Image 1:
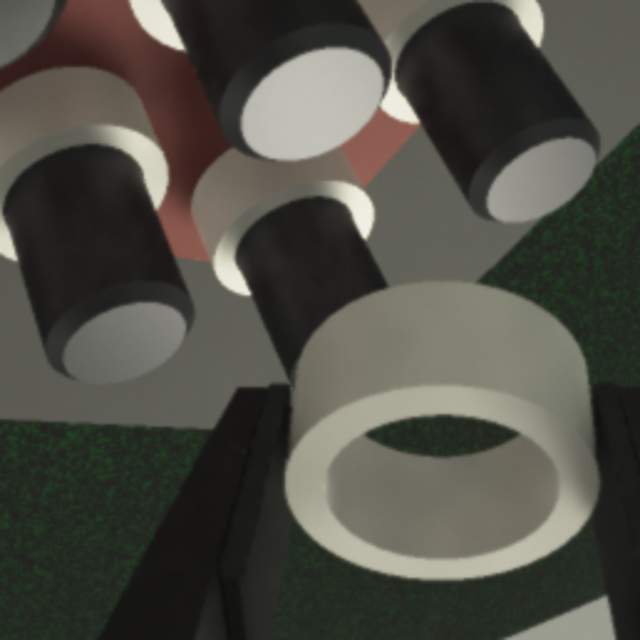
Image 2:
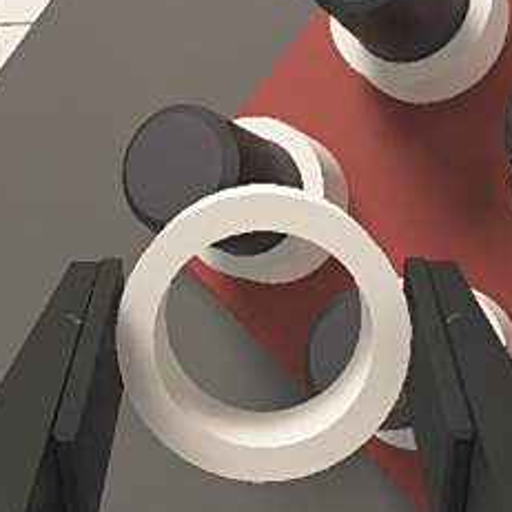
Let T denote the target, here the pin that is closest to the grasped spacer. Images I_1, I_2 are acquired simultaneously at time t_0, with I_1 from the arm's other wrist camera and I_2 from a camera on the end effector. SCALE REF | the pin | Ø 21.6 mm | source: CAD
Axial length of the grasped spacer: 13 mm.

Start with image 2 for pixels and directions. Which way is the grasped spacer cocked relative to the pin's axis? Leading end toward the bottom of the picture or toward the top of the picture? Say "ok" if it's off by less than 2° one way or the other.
Up
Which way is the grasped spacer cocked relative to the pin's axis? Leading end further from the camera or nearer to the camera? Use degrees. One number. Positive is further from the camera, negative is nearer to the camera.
26
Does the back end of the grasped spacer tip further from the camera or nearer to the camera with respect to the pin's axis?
Nearer
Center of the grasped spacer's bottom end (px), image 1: (441, 387)
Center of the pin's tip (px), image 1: (313, 106)
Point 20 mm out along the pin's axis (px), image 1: (380, 231)
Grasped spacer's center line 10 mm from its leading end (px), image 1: (442, 464)
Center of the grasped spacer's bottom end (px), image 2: (263, 316)
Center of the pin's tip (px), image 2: (365, 357)
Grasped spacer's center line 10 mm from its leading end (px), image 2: (263, 334)
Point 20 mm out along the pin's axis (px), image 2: (314, 352)
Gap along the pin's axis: 38 mm
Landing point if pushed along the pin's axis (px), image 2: (373, 334)
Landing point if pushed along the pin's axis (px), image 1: (306, 128)
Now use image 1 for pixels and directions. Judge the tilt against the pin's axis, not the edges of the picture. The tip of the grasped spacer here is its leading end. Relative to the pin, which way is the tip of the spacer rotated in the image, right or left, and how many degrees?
Right, 20 degrees
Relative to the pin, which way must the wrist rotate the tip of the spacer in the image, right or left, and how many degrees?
Left, 20 degrees
